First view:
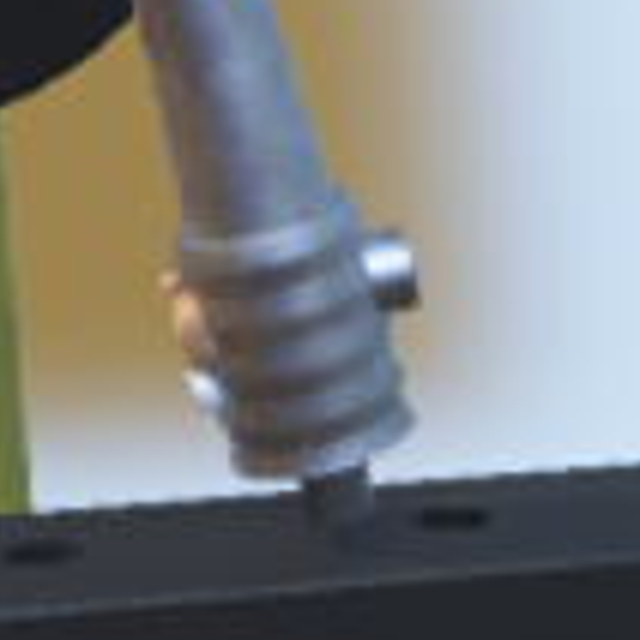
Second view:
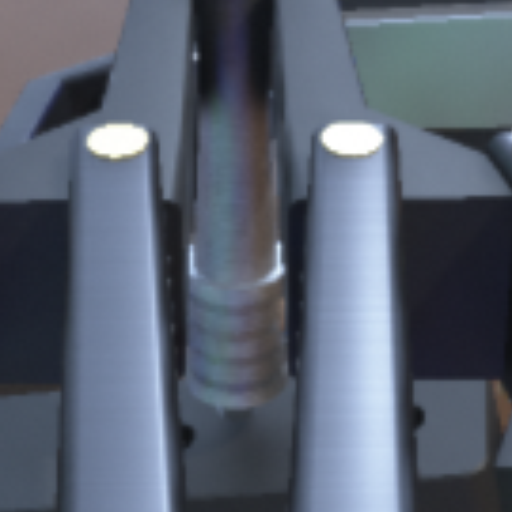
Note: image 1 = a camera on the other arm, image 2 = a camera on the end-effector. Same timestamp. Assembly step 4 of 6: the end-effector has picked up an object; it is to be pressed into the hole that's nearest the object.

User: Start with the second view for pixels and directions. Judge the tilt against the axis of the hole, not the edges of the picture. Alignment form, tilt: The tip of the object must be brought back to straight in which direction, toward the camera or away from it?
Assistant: The tip must be brought back 3° toward the camera.
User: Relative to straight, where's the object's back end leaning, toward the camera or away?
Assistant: It's leaning toward the camera.
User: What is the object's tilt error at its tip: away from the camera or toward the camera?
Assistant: The tip is off by 3° away from the camera.
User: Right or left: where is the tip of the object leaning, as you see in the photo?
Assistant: left
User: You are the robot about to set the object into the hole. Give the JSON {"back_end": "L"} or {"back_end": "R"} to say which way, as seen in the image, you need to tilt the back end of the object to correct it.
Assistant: {"back_end": "L"}
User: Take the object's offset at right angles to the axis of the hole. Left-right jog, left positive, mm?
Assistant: 8.0 mm
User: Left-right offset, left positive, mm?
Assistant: -8.0 mm
